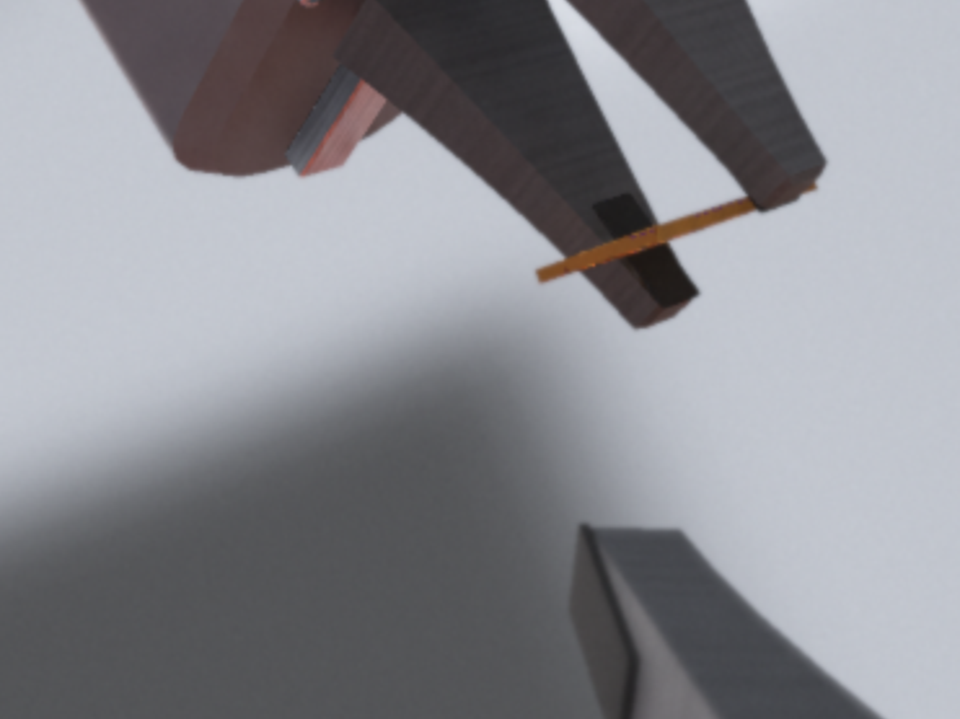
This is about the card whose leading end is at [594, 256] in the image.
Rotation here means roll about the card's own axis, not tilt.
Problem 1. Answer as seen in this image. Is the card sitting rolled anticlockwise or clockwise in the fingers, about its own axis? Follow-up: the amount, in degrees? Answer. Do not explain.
Clockwise, 20°
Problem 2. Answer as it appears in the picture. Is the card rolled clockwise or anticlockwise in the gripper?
Clockwise
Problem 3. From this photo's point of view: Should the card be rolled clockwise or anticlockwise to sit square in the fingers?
Anticlockwise
